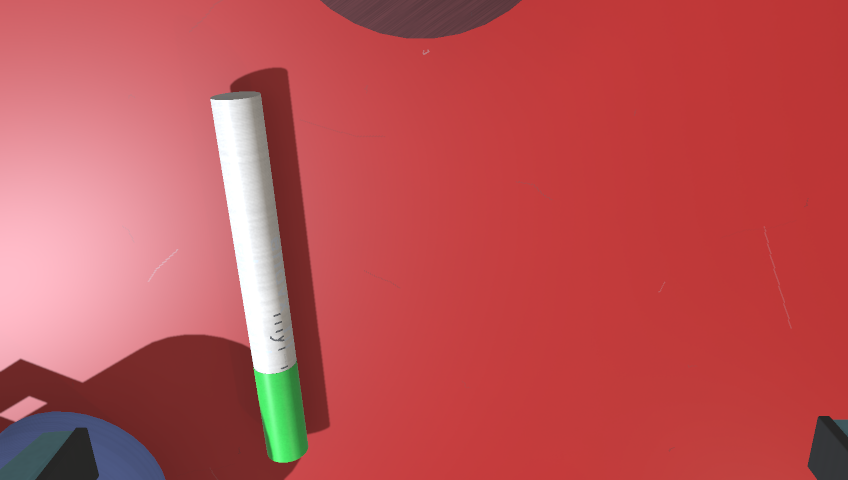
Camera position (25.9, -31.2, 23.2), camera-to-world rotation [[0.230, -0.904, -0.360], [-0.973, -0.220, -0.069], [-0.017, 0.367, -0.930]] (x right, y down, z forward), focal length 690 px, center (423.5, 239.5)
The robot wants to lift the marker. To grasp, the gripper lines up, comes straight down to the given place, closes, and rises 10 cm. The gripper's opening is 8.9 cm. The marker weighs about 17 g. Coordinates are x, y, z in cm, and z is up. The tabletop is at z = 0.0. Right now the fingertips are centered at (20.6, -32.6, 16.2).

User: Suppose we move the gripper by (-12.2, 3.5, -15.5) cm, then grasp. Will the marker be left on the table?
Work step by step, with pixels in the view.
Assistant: Open fingertips: (168, 421) and (392, 418)
Their height above the table: 0.7 cm
Way in: clear.
The fingers overlap it by 1.0 cm from their tips.
Width at the pads: 1.5 cm
Once gripped, the pads press on it head-on.
Weight: about 17 g
Center of mass: (264, 291), 5.7 cm horizontally from the middle of where it's gripped
The pads can hold that.
Answer: No

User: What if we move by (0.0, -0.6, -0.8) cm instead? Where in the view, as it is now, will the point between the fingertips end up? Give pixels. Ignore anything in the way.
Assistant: (489, 416)

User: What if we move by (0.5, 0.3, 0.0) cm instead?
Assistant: (436, 409)

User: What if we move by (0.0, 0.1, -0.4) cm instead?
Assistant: (439, 424)

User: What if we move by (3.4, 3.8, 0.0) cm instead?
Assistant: (167, 103)

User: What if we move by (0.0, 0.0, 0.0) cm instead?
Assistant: (447, 446)

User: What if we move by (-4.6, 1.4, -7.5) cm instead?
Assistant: (344, 385)
